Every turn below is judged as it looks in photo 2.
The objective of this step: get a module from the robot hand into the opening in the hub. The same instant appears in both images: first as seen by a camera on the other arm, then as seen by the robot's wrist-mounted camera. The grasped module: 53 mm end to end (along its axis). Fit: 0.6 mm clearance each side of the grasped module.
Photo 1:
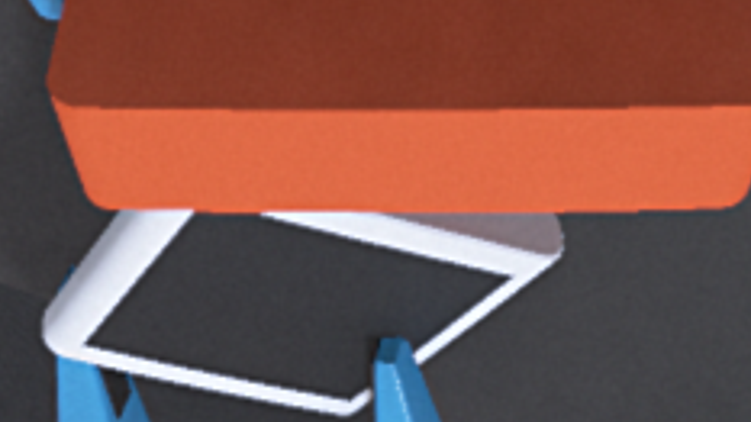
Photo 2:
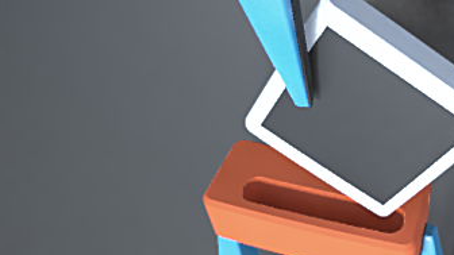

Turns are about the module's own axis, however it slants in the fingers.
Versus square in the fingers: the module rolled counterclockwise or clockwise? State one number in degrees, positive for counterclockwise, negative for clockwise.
-19
